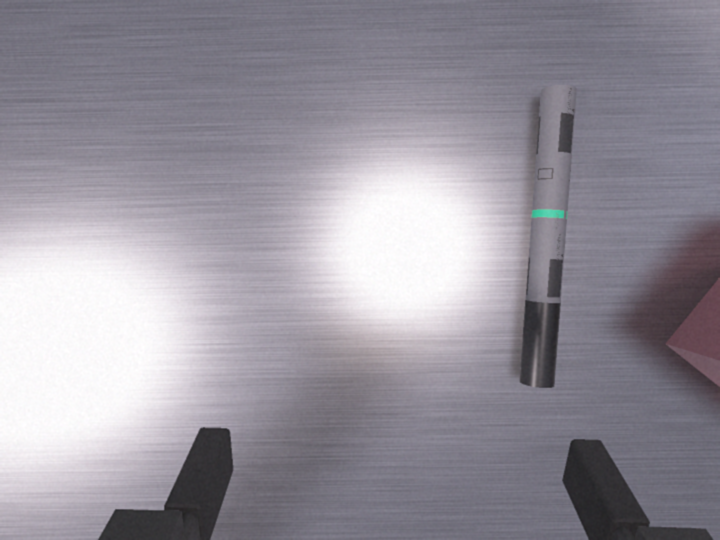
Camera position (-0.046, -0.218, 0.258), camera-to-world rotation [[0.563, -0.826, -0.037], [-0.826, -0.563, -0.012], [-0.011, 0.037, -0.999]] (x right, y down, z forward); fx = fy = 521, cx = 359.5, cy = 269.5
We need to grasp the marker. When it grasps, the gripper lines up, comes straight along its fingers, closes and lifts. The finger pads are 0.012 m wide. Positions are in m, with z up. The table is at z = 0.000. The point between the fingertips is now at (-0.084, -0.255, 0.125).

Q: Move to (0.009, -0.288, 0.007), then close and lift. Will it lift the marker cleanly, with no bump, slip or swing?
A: Yes.

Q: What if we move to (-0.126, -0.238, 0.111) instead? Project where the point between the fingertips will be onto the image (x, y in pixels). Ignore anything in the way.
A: (266, 520)
